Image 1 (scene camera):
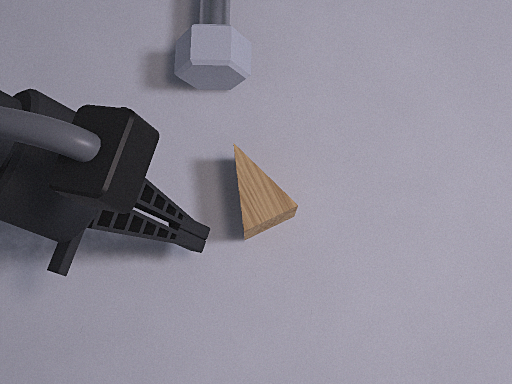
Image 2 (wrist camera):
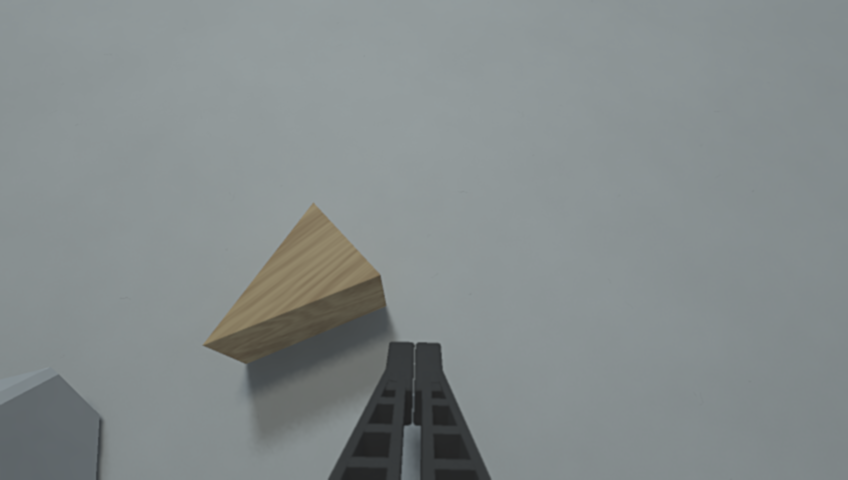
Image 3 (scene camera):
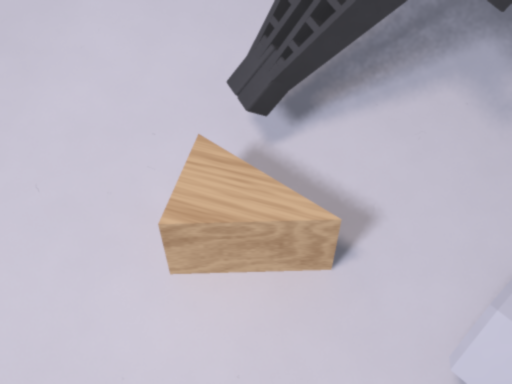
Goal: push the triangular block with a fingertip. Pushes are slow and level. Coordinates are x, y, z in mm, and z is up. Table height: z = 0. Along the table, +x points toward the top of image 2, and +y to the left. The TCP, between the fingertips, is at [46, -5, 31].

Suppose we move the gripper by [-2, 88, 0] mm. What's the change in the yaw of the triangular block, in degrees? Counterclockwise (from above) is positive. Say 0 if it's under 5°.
0
